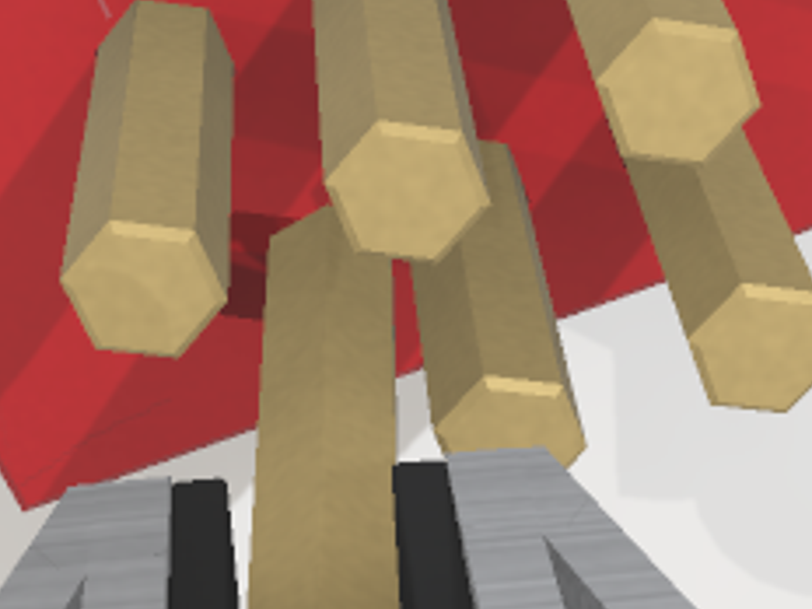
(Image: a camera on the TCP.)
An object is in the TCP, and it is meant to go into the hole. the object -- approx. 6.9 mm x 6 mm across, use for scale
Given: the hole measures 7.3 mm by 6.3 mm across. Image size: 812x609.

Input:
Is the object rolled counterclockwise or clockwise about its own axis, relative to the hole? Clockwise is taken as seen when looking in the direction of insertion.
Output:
Clockwise

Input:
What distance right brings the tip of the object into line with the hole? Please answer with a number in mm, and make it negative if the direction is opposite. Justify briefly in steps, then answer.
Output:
Tip at x=332, y=260, hole at x=261, y=267
Gap along the axis ≈ 8.0 mm
Pushed straight in, it lands at x=327, y=194
Its miss has a component of 68.9 px right
Scale that way ≈ 18.7 px/mm
Offset = 68.9 / 18.7 = 3.7 mm
Answer: -3.7

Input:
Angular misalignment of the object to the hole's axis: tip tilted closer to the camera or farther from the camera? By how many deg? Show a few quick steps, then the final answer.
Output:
If it were straight, the object would be seen about 26° from end-on
It's seen about 31° from end-on
Its tail end leans 31 - 26 = 5° farther from the camera, so its tip points closer to the camera
Answer: Closer, 5°

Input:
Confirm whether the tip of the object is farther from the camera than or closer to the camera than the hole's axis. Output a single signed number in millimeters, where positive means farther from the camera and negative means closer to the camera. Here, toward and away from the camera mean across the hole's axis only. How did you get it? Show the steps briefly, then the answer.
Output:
Tip at x=332, y=260, hole at x=261, y=267
Gap along the axis ≈ 8.0 mm
Pushed straight in, it lands at x=327, y=194
Its miss has a component of 72.0 px closer to the camera
Scale that way ≈ 16.92 px/mm
Offset = 72.0 / 16.92 = 4.3 mm
Answer: -4.3
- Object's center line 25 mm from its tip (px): x=326, y=576
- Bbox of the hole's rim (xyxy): [197, 211, 325, 322]
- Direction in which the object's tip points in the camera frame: [-0.04, -0.59, 0.81]
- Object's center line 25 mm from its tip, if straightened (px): x=350, y=531
